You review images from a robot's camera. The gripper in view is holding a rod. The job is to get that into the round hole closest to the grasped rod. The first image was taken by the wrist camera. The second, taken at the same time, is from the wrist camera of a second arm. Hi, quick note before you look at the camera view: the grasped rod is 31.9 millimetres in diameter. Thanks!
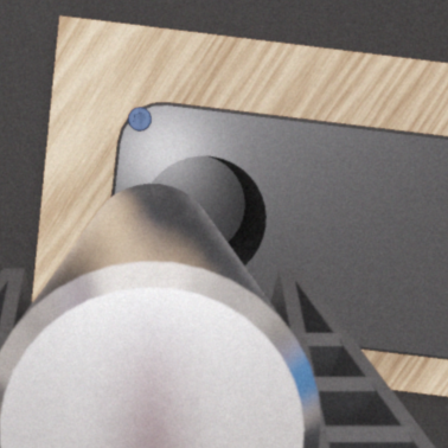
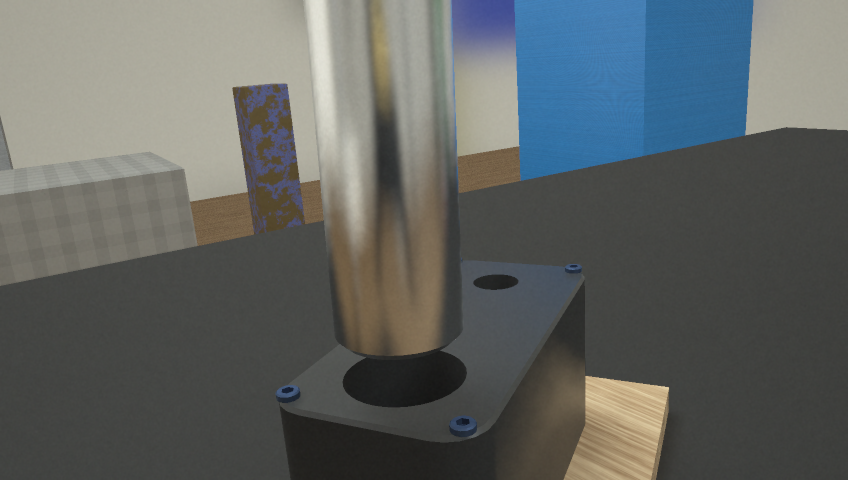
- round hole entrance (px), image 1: (203, 219)
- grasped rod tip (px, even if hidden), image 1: (151, 247)
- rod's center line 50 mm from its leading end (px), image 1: (151, 287)
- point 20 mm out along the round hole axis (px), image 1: (207, 227)
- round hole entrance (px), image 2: (404, 374)
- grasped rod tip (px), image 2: (399, 335)
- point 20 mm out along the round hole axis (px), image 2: (398, 307)
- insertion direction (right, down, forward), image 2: [0.07, 0.96, 0.27]
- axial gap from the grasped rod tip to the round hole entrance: 18 mm
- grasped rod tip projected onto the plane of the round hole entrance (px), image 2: (405, 401)
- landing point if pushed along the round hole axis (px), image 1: (152, 238)
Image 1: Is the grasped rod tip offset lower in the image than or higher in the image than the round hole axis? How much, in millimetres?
lower, 5 mm
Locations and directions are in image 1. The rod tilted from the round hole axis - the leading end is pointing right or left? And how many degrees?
left, 1 deg
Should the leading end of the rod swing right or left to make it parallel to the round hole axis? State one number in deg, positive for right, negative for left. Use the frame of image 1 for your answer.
1
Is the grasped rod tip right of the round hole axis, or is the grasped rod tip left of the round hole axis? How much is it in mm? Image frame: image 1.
left, 14 mm
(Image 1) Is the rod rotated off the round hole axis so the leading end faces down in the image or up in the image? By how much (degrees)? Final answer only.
up, 1 deg
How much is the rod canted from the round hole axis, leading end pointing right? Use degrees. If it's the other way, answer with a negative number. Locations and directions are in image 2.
-1
